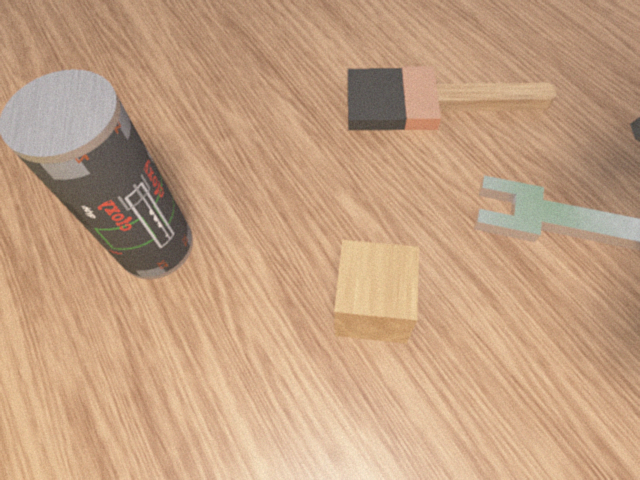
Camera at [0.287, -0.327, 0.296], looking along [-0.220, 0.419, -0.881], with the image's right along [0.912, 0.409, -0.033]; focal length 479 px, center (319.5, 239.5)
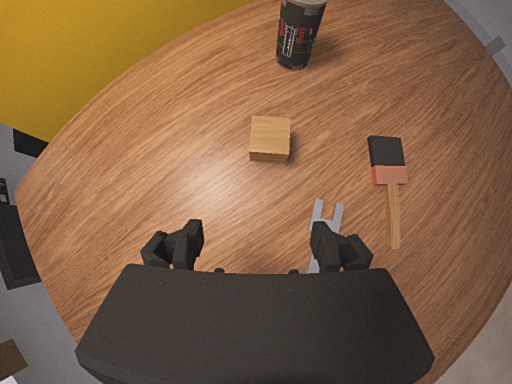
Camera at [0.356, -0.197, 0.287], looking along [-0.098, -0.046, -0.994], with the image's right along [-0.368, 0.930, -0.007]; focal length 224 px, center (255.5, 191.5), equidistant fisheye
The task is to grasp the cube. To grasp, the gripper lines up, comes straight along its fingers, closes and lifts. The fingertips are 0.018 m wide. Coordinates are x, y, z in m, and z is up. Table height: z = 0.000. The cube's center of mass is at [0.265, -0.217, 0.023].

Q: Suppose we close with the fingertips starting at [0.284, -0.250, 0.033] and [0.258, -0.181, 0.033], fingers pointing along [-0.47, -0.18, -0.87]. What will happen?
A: It's held firmly, and lifts cleanly.
